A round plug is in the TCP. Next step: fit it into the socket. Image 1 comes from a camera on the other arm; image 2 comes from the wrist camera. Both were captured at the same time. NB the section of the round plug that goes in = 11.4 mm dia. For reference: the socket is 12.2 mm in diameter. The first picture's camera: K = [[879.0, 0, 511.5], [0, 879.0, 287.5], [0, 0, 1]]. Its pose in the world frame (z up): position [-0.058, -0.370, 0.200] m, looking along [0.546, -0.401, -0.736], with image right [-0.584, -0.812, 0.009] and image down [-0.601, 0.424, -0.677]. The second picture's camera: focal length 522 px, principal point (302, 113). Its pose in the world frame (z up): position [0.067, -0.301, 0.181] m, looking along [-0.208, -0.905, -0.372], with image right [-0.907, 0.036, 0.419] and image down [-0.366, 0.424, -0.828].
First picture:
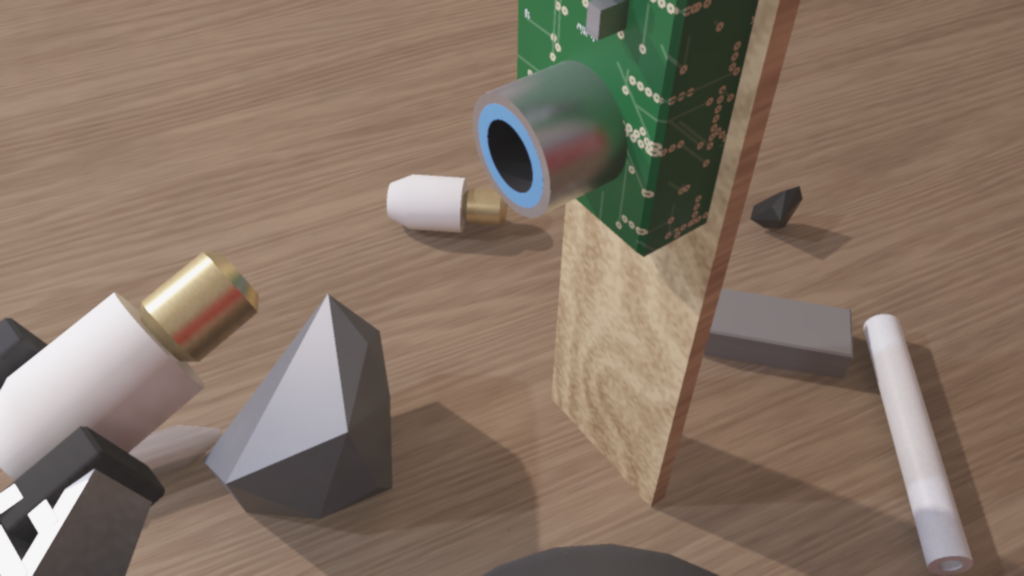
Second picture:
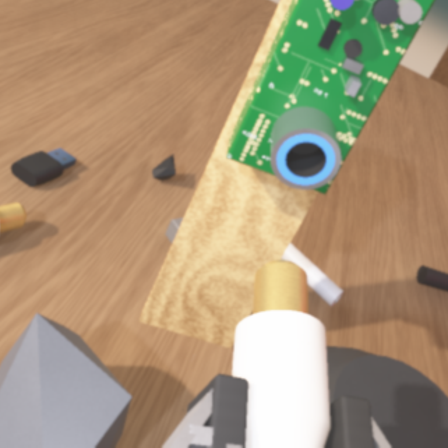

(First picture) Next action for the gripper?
Tilt the round plug's back end 16° toward the top of the picture and 7° to the near side, pivoting on its tip. Move the round plug 7.5 mm to the near side. Then push it straight in.

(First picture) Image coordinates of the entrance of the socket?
(509, 156)

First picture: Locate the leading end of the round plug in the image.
(240, 274)

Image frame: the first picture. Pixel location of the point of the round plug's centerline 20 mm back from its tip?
(125, 369)

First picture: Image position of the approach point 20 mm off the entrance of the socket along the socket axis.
(398, 206)

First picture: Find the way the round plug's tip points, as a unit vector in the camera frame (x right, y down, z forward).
[0.71, -0.66, 0.24]

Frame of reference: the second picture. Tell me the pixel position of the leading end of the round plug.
(281, 269)

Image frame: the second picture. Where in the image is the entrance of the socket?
(305, 159)

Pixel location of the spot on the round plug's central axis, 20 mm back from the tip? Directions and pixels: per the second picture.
(280, 363)

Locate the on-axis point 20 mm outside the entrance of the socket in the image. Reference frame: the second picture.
(309, 199)

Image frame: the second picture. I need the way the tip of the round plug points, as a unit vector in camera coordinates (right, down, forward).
[-0.02, -0.67, 0.74]

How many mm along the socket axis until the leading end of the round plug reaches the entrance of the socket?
43.4 mm

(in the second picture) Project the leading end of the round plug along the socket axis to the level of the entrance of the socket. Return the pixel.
(281, 166)

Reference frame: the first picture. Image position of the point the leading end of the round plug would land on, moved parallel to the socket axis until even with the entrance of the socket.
(489, 163)
